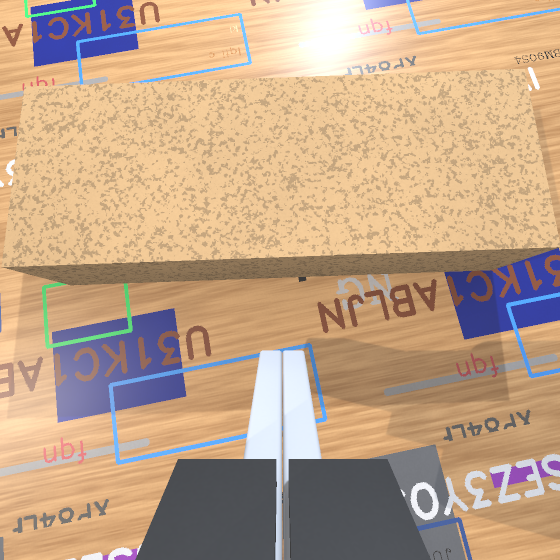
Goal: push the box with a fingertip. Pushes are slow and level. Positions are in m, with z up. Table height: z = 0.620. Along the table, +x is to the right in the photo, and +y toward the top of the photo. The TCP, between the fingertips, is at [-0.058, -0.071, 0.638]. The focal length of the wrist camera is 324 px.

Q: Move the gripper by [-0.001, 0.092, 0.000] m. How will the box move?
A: It slides along with almost no turn.

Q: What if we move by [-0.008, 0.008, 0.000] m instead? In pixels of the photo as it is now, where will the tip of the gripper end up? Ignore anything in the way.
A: [261, 355]

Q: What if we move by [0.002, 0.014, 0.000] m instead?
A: [287, 339]
